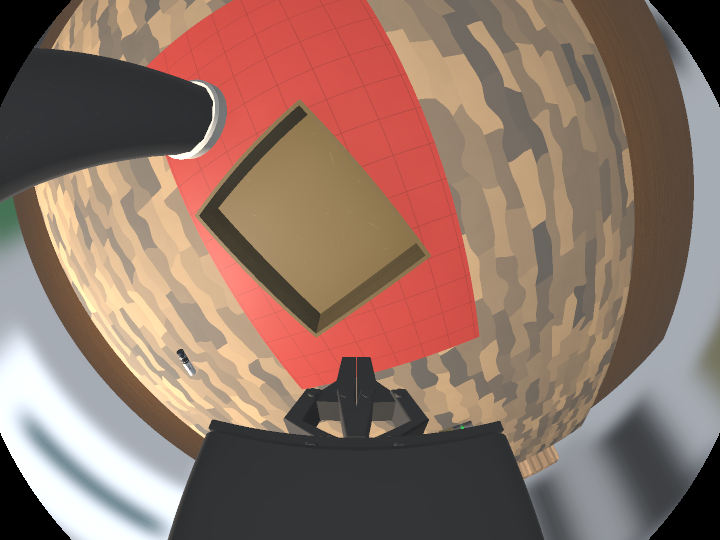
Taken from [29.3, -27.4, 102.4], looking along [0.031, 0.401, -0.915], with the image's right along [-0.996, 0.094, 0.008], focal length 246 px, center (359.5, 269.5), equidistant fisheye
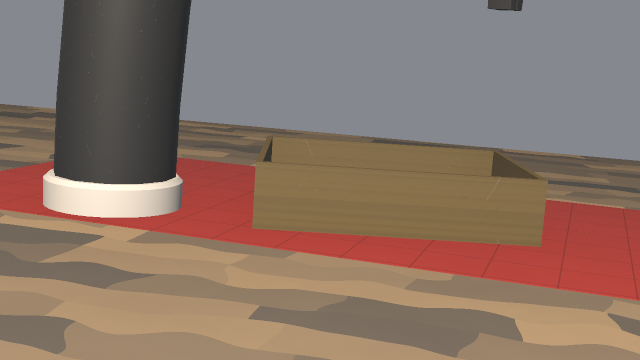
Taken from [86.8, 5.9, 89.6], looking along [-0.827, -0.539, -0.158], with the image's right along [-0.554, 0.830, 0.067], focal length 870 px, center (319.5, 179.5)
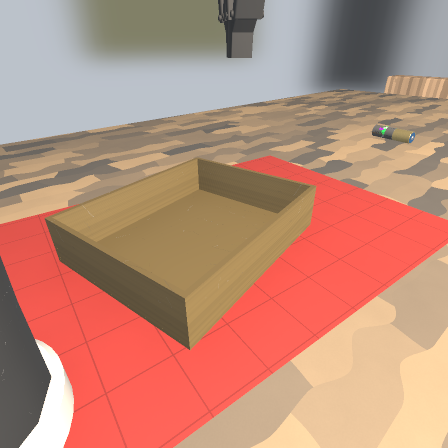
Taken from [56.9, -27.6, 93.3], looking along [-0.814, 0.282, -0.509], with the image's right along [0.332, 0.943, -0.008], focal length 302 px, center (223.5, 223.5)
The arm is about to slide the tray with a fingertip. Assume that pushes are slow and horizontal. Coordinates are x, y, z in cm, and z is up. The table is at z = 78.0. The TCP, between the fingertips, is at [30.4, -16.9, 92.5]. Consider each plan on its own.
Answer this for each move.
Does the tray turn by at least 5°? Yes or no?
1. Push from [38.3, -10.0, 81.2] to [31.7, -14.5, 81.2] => Yes
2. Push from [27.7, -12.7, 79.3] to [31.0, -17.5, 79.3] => No
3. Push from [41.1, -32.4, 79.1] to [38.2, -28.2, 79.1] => No
